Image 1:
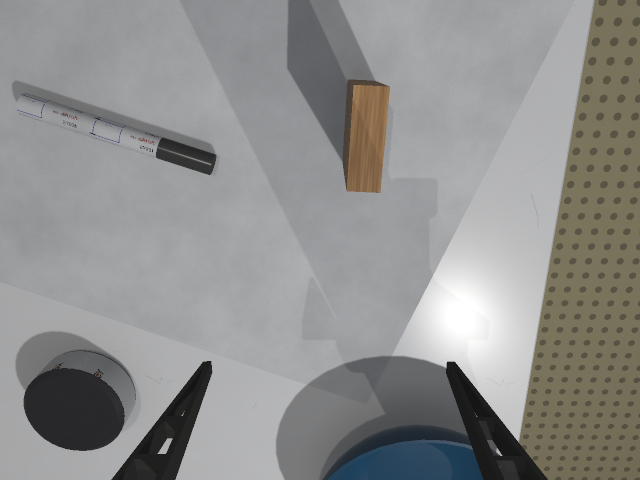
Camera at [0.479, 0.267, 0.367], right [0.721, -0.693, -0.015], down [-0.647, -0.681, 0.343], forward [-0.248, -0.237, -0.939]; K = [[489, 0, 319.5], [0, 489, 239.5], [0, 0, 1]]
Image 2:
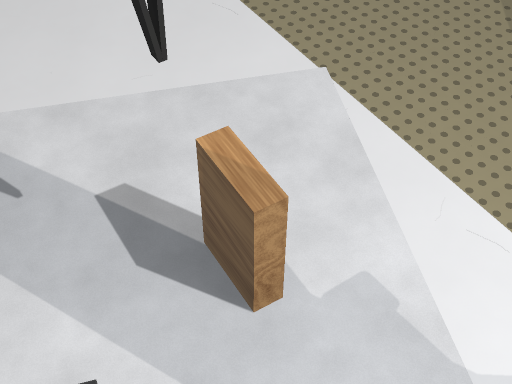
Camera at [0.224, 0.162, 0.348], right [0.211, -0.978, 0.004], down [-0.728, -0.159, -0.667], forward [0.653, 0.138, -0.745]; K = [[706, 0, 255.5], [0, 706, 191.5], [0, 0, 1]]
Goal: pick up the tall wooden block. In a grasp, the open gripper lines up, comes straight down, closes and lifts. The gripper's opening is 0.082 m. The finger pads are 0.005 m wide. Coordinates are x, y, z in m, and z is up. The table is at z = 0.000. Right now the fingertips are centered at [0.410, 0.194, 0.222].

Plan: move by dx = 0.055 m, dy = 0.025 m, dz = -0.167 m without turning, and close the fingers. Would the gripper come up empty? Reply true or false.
false
